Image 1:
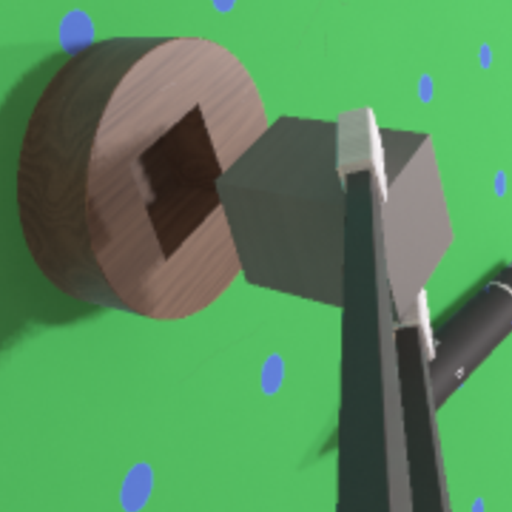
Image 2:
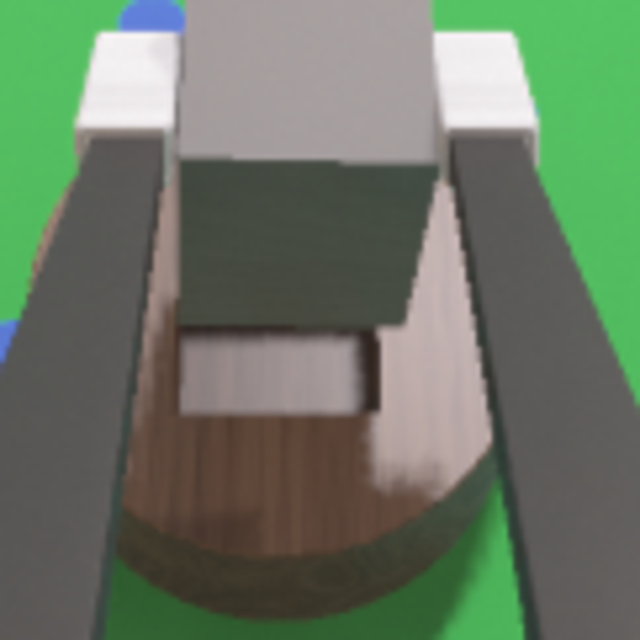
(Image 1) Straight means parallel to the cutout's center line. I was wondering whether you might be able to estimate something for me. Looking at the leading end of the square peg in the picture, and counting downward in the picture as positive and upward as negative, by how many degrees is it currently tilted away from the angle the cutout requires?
-3°
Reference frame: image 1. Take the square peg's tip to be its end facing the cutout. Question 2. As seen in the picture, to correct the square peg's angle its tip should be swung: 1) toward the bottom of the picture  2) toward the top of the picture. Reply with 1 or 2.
1
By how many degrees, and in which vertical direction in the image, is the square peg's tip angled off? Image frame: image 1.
3° up
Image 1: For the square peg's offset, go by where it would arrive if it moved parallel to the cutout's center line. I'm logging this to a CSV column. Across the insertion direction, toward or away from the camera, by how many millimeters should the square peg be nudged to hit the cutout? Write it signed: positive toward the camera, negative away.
1.3
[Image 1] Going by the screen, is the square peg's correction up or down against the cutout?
The correction is up on the screen.
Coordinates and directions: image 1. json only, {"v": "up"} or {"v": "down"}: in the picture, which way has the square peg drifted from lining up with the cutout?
{"v": "down"}
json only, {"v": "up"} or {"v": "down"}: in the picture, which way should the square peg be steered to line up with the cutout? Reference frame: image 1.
{"v": "up"}
